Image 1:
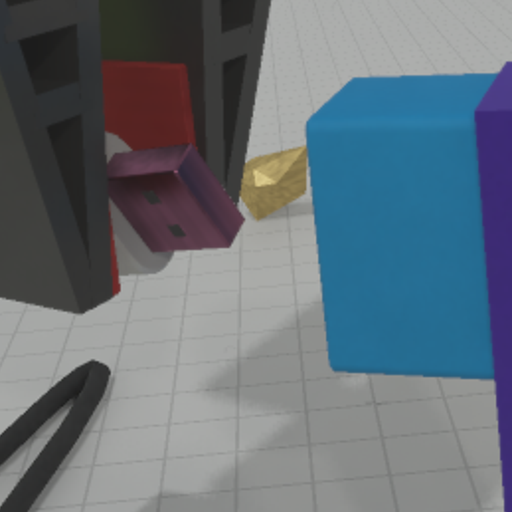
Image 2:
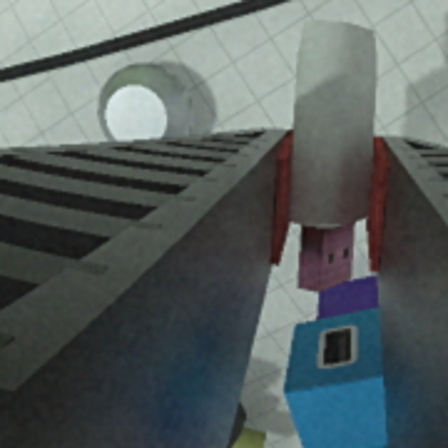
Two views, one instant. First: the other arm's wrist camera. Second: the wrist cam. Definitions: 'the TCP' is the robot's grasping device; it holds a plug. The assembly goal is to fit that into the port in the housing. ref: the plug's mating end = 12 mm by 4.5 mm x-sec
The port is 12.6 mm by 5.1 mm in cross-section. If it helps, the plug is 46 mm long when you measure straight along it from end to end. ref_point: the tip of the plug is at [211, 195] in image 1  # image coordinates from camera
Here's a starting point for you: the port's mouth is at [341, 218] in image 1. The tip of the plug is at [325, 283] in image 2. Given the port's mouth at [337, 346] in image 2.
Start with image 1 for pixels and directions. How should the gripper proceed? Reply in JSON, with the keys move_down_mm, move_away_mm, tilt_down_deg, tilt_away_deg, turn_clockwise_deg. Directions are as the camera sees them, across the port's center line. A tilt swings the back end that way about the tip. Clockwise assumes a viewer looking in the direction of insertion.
{"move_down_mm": 2.3, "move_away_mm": -0.4, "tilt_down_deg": -4, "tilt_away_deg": -19, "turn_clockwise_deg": -27}
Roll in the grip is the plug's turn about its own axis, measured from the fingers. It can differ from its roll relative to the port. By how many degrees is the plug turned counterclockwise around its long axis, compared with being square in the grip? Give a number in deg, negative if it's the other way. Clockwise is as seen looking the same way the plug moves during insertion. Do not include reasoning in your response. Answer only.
-28
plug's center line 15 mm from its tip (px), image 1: [114, 205]
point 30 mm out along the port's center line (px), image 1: [84, 216]
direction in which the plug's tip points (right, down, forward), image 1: [0.77, -0.14, -0.62]
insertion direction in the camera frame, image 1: [0.94, -0.04, -0.35]
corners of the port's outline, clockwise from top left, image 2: [325, 332], [350, 327], [351, 360], [323, 365]
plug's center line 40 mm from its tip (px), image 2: [338, 62]
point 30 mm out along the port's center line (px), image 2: [298, 204]
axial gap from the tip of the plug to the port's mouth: 14.7 mm
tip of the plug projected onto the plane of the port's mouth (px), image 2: [343, 350]
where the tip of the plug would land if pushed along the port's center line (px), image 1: [342, 196]
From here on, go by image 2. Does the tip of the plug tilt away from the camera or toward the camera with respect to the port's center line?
toward
